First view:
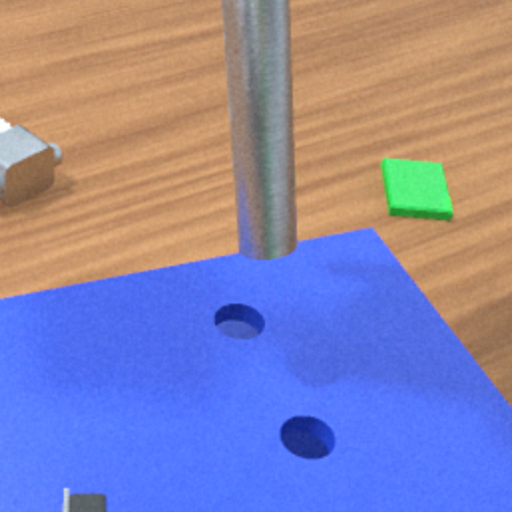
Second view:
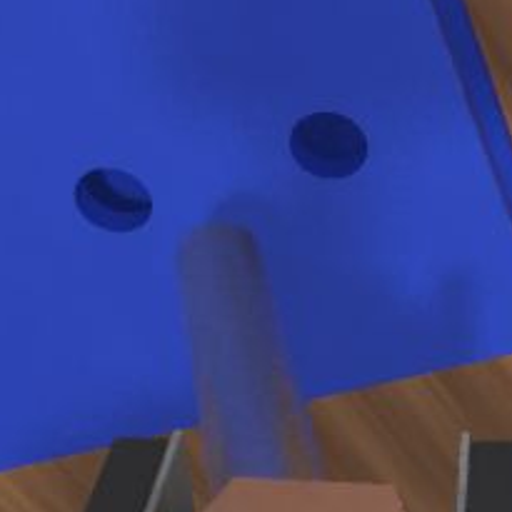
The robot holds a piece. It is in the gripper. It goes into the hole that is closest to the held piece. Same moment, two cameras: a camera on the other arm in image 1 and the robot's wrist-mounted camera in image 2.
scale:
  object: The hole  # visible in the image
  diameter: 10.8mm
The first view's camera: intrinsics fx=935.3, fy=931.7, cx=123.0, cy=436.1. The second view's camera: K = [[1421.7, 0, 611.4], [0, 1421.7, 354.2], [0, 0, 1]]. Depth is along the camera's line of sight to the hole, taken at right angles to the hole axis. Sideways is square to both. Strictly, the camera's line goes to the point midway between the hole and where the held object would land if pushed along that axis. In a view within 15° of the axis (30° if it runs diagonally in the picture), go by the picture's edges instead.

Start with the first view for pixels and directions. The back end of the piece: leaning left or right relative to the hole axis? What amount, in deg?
left, 14°

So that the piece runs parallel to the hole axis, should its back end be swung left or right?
right

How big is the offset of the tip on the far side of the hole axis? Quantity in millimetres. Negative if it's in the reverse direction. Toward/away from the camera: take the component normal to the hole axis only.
-9.8

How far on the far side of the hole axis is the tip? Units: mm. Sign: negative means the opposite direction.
-9.8

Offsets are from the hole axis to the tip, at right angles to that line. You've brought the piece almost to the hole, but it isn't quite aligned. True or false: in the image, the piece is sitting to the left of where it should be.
False

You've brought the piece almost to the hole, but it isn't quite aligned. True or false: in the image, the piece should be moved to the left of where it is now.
True

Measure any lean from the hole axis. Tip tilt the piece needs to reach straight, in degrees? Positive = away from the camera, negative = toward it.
+13°
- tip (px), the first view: [267, 246]
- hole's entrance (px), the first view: [239, 321]
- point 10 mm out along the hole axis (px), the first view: [247, 285]
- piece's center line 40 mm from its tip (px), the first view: [255, 9]
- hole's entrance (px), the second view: [328, 146]
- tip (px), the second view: [219, 260]
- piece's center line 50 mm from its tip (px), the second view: [266, 475]
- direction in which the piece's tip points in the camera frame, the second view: [-0.32, -0.46, 0.83]
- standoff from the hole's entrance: 28.5 mm
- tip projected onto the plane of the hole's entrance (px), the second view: [255, 142]
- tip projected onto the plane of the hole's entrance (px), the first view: [243, 356]
